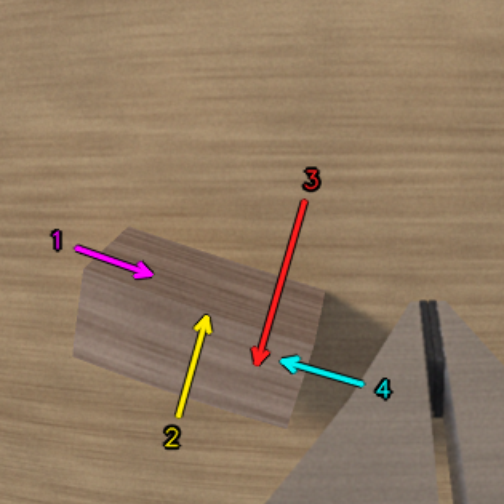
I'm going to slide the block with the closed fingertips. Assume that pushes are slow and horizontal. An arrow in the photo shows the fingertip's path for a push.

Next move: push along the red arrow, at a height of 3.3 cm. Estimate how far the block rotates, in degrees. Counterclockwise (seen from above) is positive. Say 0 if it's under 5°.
-34
